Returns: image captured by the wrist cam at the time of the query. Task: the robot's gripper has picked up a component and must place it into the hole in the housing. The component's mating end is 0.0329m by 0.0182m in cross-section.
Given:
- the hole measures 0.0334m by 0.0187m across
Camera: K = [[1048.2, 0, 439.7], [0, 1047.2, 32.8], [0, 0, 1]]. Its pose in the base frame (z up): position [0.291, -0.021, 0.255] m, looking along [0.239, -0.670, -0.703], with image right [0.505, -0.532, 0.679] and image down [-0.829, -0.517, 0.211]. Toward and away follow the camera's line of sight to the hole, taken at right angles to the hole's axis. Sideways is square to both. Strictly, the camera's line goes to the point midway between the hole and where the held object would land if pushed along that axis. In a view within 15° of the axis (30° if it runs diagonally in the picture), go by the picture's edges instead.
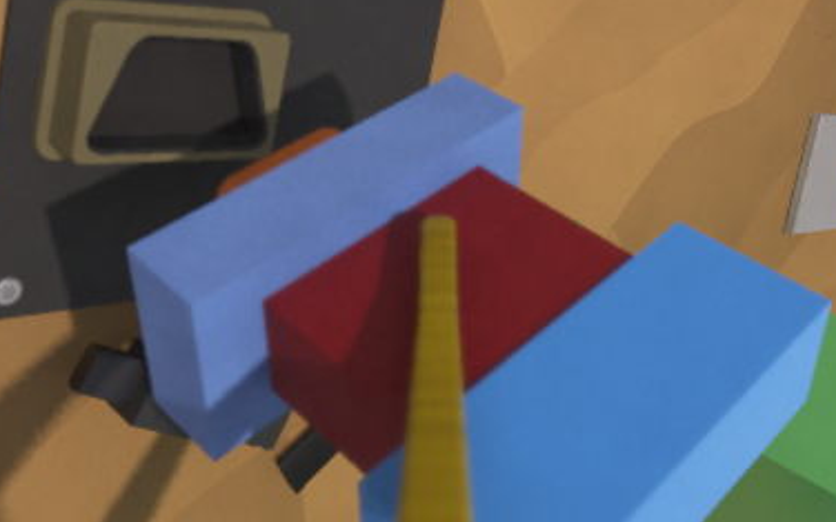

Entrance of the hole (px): (190,95)
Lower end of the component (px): (280,197)
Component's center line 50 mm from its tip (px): (533,382)
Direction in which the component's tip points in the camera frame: [-0.71, -0.35, 0.61]
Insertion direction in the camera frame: [-0.68, -0.21, 0.70]
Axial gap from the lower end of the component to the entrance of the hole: 28.1 mm
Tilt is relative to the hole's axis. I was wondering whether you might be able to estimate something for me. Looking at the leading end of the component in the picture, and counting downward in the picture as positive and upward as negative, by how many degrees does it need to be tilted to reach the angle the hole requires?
+5°
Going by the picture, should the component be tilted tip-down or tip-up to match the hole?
tip-down
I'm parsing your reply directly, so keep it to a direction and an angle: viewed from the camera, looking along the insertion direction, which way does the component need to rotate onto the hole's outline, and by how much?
clockwise 23°
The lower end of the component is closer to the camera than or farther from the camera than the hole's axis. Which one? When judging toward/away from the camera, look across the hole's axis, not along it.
Farther
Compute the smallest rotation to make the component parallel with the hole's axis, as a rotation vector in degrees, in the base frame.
[-9, 5, 0]
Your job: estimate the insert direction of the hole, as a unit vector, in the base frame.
[0.00, 0.00, -1.00]
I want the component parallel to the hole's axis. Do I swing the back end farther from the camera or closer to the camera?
Closer
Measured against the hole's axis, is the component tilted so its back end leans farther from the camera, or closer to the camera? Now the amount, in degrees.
Farther, 8°
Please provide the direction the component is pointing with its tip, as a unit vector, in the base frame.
[0.08, 0.15, -0.99]
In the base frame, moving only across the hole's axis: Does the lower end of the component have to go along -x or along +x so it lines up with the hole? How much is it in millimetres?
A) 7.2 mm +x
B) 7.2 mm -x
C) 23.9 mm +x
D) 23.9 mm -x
A
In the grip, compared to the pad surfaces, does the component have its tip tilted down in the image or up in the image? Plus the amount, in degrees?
Up, 5°
